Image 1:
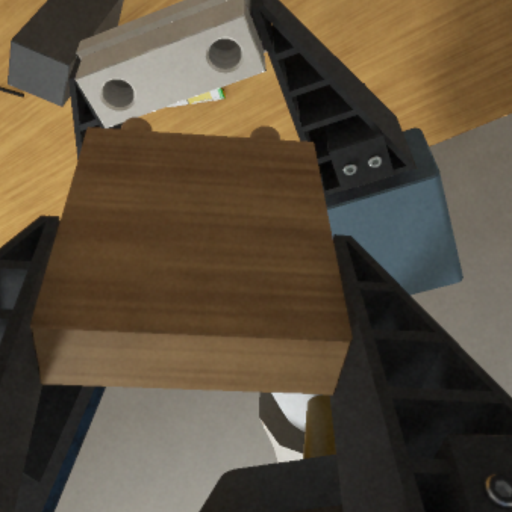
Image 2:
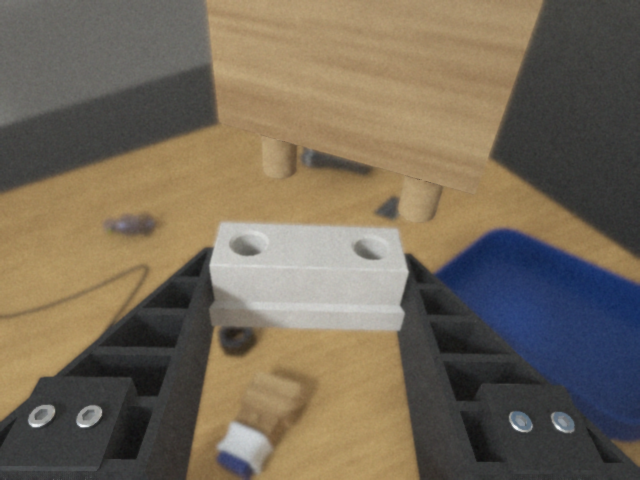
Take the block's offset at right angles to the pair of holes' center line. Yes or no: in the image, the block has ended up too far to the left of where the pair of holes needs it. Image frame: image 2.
No
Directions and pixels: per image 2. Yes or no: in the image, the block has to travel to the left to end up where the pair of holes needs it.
Yes
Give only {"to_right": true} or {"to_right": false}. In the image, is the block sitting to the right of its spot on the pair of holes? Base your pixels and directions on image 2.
{"to_right": true}
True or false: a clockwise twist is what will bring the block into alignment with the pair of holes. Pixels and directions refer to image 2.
False
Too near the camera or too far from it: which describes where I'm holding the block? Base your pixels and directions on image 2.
Too near the camera.
